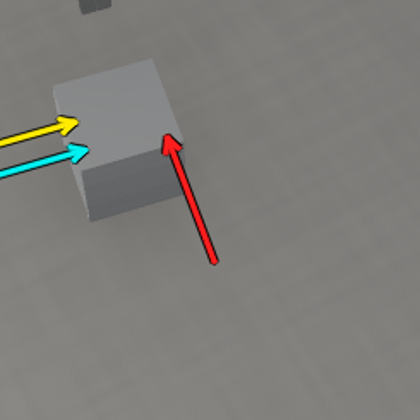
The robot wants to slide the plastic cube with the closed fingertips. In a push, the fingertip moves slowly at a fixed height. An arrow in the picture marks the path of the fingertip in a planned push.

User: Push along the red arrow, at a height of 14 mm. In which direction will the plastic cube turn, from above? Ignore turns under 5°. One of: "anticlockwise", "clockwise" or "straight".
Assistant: anticlockwise
